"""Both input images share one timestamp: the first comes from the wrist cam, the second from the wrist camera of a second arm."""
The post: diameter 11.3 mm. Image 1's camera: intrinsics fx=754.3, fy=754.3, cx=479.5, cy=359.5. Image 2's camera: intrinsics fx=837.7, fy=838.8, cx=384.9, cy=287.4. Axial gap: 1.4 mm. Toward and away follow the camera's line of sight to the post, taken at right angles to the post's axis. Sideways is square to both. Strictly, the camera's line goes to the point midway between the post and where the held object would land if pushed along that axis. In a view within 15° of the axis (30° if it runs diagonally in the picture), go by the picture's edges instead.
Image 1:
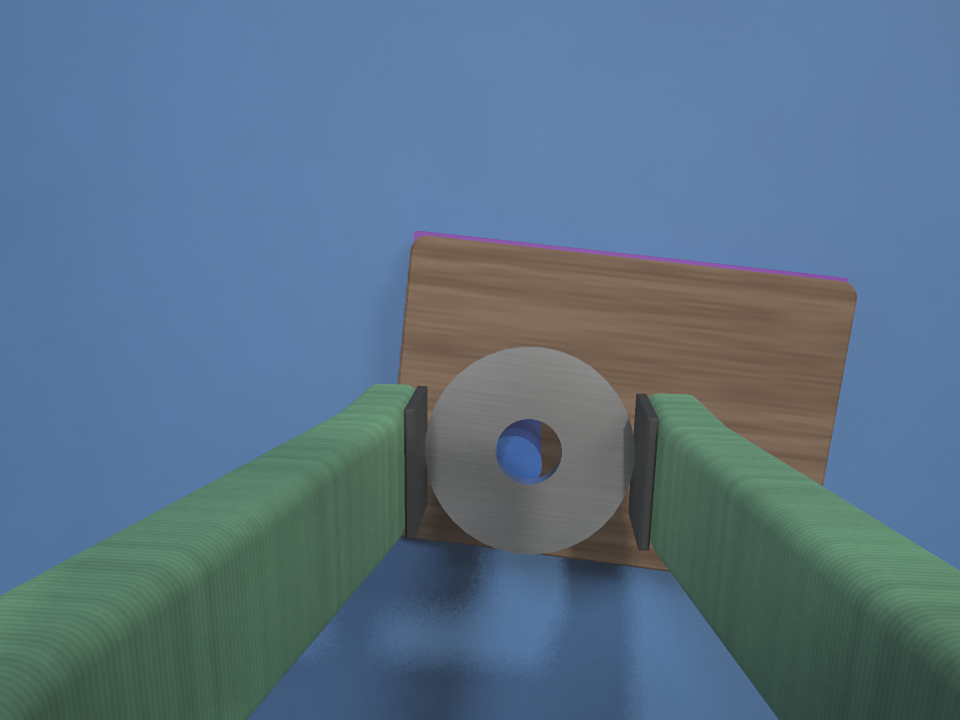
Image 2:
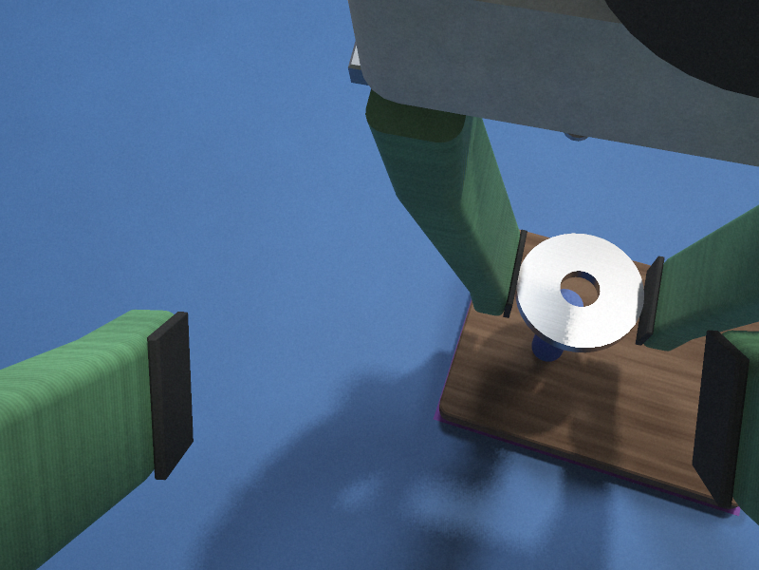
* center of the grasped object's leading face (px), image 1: (529, 447)
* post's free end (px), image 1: (512, 464)
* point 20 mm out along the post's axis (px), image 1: (508, 497)
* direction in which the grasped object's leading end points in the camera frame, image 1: [0.07, -0.07, 0.99]
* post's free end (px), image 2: (565, 305)
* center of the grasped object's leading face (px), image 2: (577, 294)
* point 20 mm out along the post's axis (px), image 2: (575, 281)
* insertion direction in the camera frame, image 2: [0.05, 0.37, 0.93]
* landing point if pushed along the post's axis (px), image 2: (576, 296)
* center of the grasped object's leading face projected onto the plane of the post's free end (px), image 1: (529, 445)
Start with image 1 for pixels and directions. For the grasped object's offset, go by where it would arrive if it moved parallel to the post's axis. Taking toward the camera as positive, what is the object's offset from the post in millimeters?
4.0 mm
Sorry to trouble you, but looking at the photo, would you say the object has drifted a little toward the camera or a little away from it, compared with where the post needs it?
toward
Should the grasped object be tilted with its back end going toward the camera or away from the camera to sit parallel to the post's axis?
away
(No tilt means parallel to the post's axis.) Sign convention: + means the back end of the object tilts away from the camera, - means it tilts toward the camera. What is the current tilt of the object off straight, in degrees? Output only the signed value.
-4
